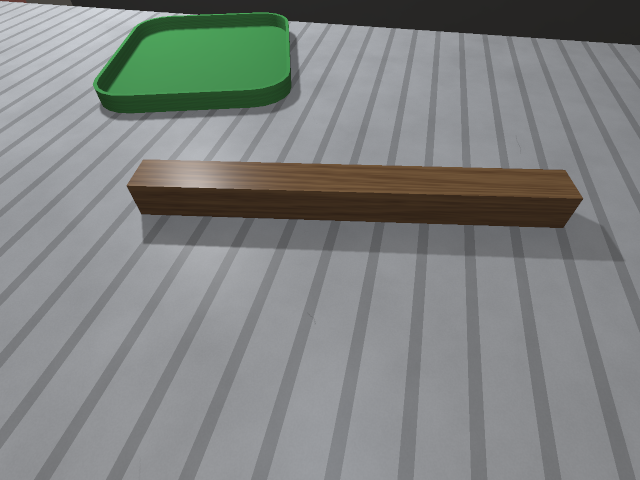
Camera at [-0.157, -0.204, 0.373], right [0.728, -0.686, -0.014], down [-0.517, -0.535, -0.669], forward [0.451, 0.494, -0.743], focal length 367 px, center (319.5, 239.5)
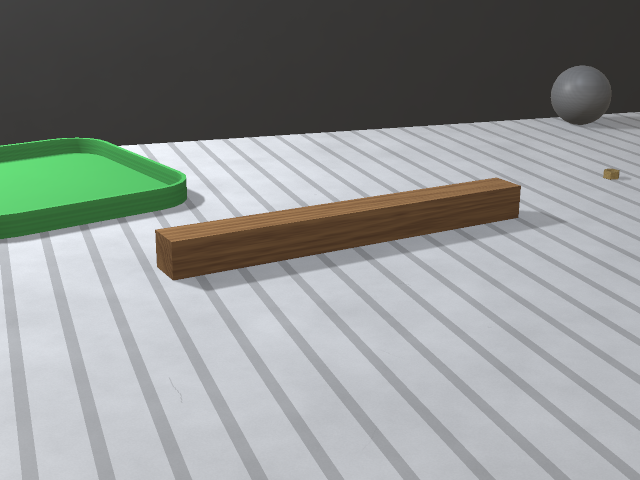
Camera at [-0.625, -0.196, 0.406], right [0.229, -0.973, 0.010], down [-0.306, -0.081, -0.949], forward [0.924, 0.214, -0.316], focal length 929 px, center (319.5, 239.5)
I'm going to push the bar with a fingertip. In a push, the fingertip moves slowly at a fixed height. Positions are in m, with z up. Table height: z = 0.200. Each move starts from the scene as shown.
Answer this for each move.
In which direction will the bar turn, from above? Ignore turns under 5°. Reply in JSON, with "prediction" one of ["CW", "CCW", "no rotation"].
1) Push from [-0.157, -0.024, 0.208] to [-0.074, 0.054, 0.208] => {"prediction": "CW"}
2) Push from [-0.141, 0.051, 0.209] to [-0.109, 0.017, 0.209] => {"prediction": "no rotation"}
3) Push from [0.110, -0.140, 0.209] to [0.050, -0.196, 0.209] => {"prediction": "CW"}
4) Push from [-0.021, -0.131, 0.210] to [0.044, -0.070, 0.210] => {"prediction": "CCW"}
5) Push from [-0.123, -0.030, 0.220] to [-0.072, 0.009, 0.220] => {"prediction": "CW"}
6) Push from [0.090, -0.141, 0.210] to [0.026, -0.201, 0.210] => {"prediction": "CW"}
